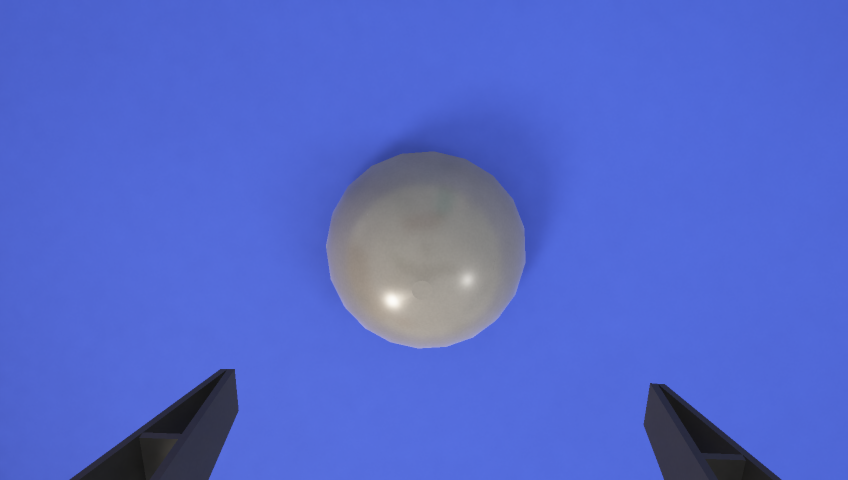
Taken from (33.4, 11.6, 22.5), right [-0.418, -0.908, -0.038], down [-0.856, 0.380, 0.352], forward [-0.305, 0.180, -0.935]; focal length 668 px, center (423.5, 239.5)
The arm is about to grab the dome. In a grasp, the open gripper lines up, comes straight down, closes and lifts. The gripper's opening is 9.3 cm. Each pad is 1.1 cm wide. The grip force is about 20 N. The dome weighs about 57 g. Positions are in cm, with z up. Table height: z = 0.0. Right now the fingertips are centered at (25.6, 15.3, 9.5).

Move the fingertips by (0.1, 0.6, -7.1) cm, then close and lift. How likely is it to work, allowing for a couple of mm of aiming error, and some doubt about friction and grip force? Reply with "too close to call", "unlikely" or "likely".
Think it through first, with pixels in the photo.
Open fingertips: (283, 271) and (567, 280)
Their height above the table: 2.5 cm
Way in: clear.
The fingers overlap it by 1.1 cm from their tips.
They meet a corner or a slope.
That's too steep for friction to hold.
Answer: unlikely
